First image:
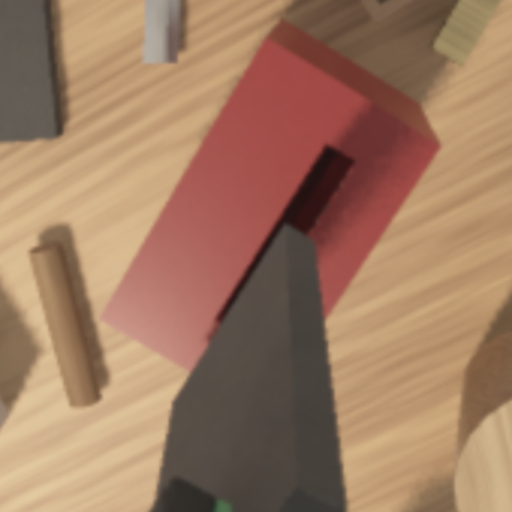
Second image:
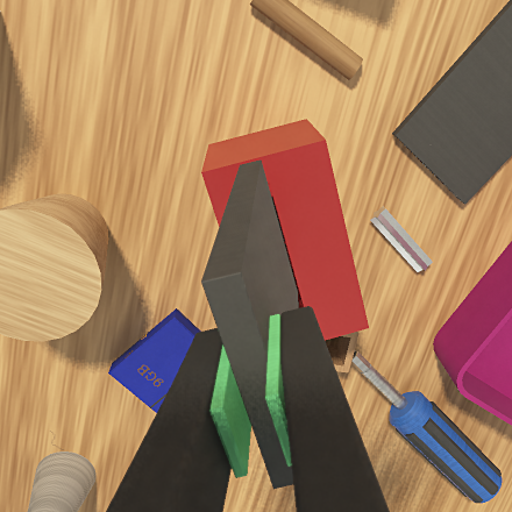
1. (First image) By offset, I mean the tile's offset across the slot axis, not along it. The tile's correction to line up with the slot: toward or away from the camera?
Toward

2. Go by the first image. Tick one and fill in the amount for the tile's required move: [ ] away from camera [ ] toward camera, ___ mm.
Toward camera, 14.5 mm

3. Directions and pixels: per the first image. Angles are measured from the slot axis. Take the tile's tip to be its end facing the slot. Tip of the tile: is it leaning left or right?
Left.

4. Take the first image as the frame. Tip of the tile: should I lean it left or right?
Right.

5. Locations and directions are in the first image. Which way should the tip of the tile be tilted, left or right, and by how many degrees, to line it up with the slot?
Right, 4 degrees

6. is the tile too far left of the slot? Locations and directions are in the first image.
yes

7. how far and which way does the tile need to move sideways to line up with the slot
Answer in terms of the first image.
4.9 mm right

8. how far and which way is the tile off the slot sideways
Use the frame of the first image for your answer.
4.9 mm left
